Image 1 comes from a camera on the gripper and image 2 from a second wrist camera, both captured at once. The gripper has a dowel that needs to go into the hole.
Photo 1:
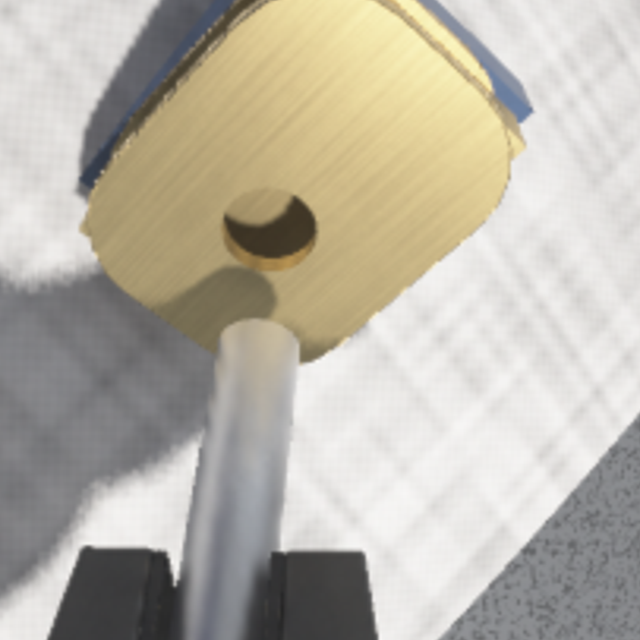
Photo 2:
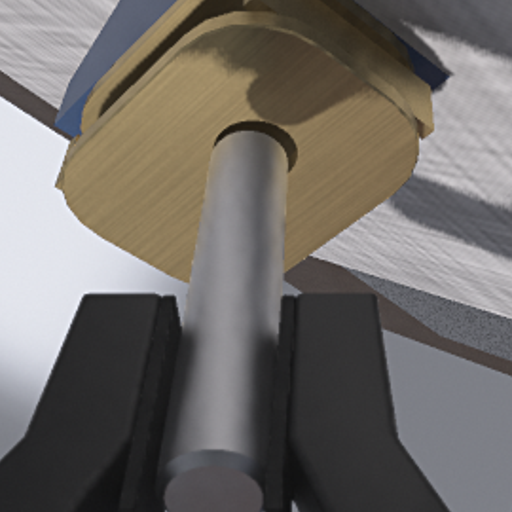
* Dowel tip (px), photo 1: (260, 342)
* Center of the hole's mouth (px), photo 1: (269, 230)
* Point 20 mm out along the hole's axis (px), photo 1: (259, 303)
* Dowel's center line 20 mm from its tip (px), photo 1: (244, 449)
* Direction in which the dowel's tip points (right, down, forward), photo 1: [0.05, -0.75, 0.66]
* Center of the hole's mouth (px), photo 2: (255, 152)
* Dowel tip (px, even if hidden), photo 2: (249, 160)
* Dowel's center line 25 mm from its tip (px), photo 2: (239, 259)
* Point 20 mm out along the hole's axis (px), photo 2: (245, 236)
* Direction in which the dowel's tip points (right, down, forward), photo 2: [-0.03, -0.51, 0.86]
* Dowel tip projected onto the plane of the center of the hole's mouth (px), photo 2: (256, 103)
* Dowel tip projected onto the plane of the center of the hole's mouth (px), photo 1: (266, 291)
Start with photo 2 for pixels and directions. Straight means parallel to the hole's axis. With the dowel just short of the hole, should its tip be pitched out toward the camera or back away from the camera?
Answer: Out toward the camera
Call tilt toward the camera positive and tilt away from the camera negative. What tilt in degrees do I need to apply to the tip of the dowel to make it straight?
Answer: +11°
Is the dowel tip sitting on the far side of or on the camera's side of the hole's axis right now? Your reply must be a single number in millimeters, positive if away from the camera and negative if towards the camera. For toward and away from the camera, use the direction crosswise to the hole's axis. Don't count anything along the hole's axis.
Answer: -11
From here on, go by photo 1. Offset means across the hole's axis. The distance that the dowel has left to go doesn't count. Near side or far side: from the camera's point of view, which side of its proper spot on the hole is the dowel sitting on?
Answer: Far side
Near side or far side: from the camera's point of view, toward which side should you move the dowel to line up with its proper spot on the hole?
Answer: Near side
